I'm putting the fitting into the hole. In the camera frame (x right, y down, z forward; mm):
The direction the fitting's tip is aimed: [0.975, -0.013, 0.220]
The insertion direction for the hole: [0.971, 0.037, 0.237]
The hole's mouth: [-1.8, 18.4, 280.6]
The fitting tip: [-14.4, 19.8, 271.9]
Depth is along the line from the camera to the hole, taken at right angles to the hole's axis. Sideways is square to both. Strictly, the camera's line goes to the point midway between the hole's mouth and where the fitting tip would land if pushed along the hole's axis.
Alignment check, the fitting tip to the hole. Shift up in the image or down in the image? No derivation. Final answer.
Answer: up

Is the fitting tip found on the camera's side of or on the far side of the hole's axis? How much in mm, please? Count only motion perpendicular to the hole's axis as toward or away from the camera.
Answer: camera's side, 5.4 mm

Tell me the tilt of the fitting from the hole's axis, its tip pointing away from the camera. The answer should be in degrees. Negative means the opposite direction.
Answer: -1

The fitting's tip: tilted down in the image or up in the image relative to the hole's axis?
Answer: up
